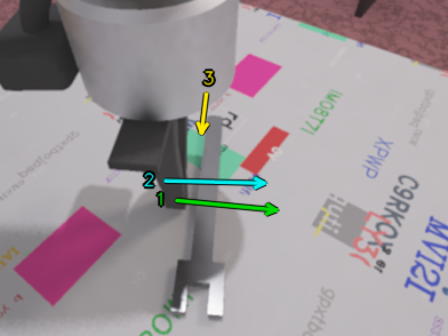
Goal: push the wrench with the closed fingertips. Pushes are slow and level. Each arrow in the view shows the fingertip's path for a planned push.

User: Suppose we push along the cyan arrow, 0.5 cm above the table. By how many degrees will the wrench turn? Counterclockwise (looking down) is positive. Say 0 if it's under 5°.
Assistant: -38
